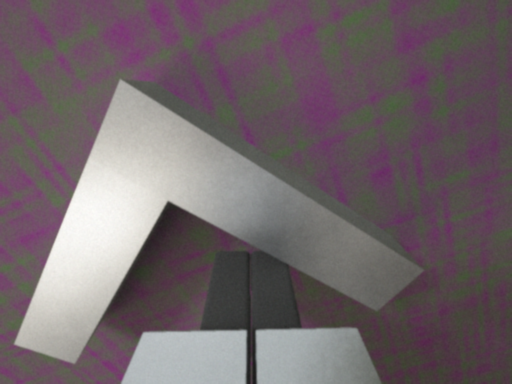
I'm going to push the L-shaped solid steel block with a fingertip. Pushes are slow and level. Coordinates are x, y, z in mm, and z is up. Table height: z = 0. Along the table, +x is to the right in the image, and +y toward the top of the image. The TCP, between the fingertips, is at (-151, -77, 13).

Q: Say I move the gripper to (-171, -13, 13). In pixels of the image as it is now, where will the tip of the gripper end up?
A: (177, 87)

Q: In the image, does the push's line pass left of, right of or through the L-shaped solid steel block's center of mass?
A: Right of it

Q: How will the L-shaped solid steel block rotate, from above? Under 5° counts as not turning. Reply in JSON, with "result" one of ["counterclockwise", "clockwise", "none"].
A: {"result": "counterclockwise"}

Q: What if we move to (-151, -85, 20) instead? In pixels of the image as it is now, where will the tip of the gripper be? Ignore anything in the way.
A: (251, 300)

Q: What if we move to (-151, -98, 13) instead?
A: (251, 308)

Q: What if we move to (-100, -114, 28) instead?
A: (383, 369)

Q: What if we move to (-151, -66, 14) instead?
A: (250, 246)

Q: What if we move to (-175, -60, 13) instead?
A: (181, 232)
